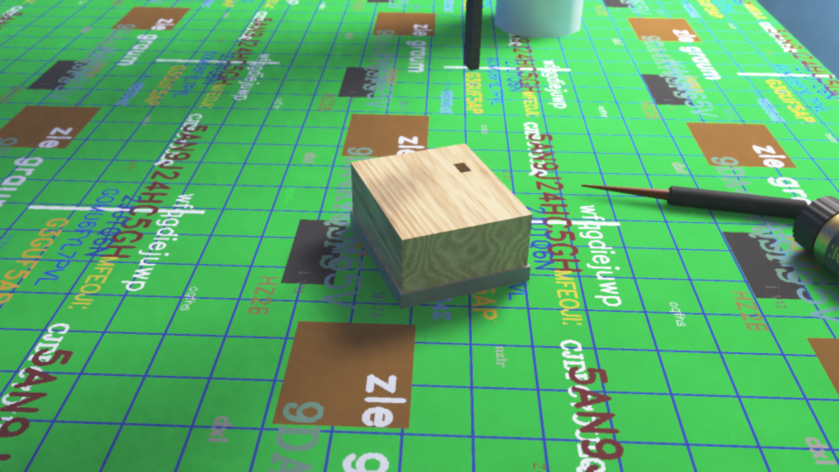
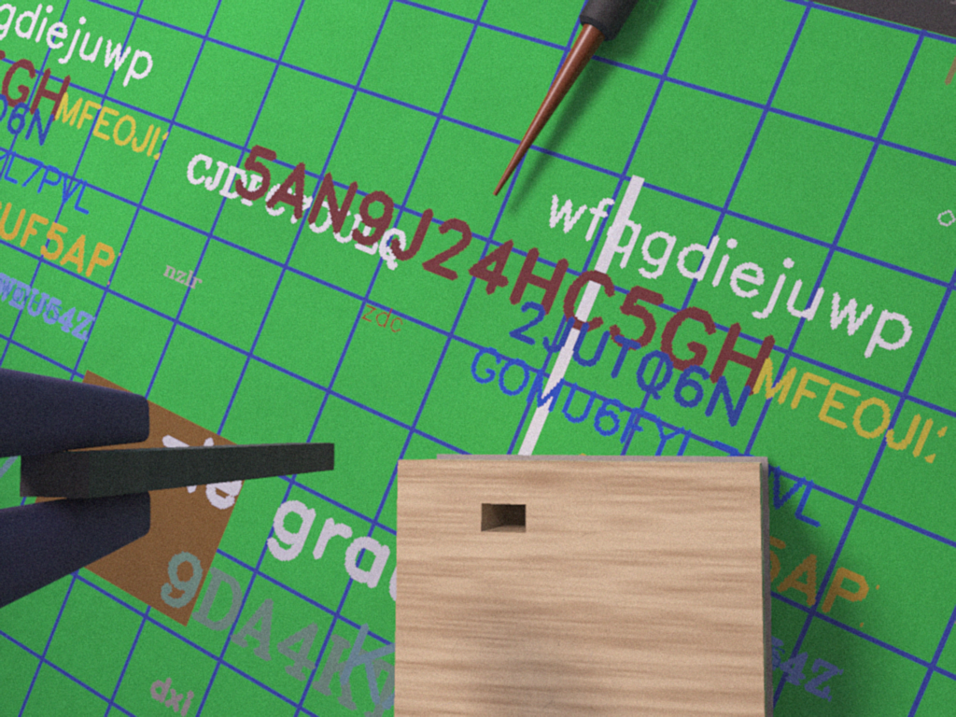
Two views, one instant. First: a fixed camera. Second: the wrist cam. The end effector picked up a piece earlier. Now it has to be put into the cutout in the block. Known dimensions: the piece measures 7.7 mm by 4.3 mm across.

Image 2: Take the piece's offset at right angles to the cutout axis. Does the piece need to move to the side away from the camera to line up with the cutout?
No

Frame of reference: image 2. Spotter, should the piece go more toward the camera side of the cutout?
Yes

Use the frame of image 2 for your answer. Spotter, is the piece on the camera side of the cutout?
No

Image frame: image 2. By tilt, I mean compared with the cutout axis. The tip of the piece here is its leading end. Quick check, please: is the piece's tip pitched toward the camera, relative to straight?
No

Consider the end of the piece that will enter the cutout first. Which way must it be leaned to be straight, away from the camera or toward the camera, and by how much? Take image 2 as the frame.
Toward the camera, 3°

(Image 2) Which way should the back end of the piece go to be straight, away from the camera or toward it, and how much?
Away from the camera, 3 degrees.

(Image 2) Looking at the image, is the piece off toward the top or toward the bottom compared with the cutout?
It's off toward the top of the image.

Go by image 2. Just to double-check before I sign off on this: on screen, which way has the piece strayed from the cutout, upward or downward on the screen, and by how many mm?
Upward, 13.8 mm

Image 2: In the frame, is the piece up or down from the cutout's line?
It's up from the line in the frame.

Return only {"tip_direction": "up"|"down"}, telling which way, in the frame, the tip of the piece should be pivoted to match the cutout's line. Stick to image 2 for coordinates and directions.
{"tip_direction": "down"}

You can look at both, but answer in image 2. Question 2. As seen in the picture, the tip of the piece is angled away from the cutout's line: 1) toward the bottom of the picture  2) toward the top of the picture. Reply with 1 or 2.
2

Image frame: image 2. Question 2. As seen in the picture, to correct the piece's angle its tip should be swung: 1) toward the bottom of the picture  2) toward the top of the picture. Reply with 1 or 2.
1
